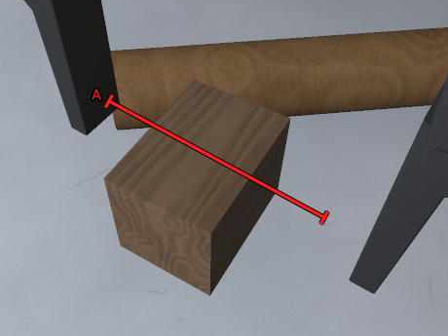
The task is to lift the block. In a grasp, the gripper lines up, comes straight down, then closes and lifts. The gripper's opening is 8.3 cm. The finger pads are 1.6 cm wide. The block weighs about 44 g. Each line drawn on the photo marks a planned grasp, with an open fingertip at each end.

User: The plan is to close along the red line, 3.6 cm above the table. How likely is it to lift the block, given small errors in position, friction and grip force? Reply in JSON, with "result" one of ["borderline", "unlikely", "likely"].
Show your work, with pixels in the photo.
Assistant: Open fingertips: [109, 101] and [324, 217]
Way in: clear.
The fingers overlap it by 0.3 cm from their tips.
Width at the pads: 3.7 cm
Once gripped, the pads press on it head-on.
Weight: about 44 g
Center of mass: [202, 184], 0.1 cm horizontally from the middle of where it's gripped
The pads can hold that.
Answer: {"result": "likely"}
